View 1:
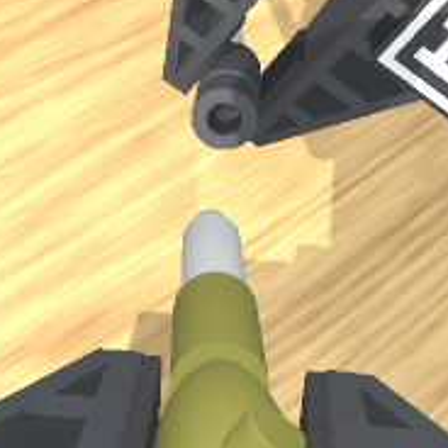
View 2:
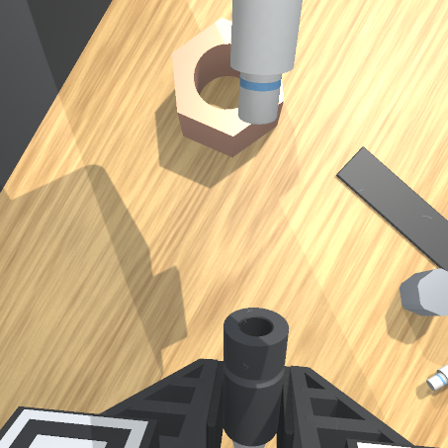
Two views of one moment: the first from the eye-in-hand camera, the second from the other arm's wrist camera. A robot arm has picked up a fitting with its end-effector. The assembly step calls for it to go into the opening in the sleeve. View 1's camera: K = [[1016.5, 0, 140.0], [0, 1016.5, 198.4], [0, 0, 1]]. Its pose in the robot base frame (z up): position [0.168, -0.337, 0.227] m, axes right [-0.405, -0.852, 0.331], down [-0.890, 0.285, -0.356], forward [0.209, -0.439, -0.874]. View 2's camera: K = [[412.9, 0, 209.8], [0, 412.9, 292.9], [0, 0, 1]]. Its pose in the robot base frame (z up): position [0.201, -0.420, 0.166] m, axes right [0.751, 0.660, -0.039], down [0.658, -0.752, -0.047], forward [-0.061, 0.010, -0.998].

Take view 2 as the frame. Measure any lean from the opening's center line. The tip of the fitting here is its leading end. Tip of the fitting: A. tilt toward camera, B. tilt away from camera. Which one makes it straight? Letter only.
A
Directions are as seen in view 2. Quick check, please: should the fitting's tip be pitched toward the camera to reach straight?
Yes
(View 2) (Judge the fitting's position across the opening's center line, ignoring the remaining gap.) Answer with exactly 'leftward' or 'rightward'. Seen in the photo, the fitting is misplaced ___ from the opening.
leftward
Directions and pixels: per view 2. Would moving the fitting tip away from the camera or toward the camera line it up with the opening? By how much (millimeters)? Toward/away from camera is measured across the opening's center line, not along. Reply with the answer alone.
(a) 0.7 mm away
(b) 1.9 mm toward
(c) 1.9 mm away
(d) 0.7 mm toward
b
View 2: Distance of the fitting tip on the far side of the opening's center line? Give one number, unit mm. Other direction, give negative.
1.9
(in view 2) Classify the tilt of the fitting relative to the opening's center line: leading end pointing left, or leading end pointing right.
Left
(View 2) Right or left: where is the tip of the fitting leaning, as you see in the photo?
left
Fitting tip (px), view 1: (210, 226)
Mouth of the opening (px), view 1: (224, 119)
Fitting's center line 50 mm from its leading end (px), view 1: (221, 417)
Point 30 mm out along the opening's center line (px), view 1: (210, 210)
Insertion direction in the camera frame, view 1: [0.13, -0.45, 0.88]
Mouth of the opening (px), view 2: (256, 325)
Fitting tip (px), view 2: (257, 117)
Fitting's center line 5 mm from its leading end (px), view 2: (261, 72)
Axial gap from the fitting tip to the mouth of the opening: 29.9 mm
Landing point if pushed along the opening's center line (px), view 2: (247, 317)
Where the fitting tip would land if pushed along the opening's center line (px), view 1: (223, 134)
